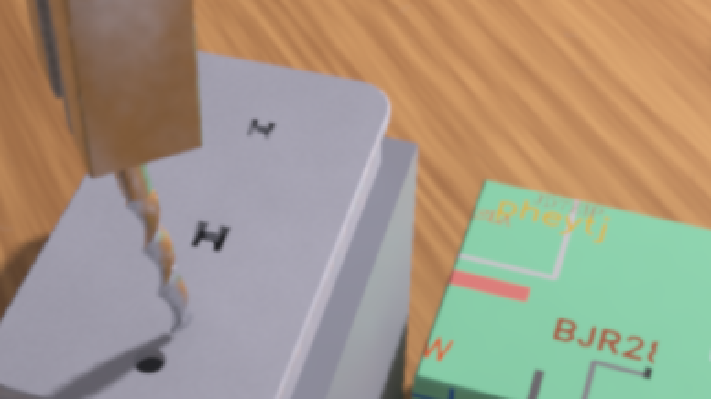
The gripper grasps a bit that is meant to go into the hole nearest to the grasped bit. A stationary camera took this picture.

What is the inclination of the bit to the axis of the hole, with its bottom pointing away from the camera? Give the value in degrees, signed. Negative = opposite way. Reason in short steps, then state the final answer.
If it were straight, the bit would be seen about 40° from end-on
It's seen about 32° from end-on
Its upper end leans 40 - 32 = 8° closer to the camera, so its bottom points farther from the camera
=> +8

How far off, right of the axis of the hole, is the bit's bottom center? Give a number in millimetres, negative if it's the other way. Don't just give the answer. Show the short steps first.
Bottom at (182, 323), hole at (149, 360)
Gap along the axis ≈ 1.4 mm
Pushed straight in, it lands at (182, 329)
Its miss has a component of 37.1 px right
Scale that way ≈ 7.03 px/mm
Offset = 37.1 / 7.03 = 5.3 mm
=> +5.3

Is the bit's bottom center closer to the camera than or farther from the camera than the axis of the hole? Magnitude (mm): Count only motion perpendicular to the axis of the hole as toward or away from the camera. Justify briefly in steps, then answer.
Bottom at (182, 323), hole at (149, 360)
Gap along the axis ≈ 1.4 mm
Pushed straight in, it lands at (182, 329)
Its miss has a component of 26.7 px farther from the camera
Scale that way ≈ 5.47 px/mm
Offset = 26.7 / 5.47 = 4.9 mm
=> farther, 4.9 mm

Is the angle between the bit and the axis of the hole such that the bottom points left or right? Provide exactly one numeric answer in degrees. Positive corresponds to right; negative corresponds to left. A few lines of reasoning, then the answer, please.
Bottom at (182, 323)
30 mm back along its center line: (142, 204)
If it were straight, that would be at (164, 174)
The difference has a component of 25.9 px left
At about 7.86 px/mm, that's 25.9 / 7.86 = 3.3 mm
Its upper end leans asin(3.3 / 30) = 6° that way, so its bottom points right
=> +6

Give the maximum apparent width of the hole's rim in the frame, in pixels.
33 px

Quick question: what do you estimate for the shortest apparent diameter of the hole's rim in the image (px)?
25 px

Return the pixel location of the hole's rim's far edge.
(148, 348)

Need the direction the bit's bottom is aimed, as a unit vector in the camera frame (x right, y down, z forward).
[0.12, 0.58, 0.81]

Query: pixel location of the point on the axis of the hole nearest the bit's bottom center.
(148, 354)
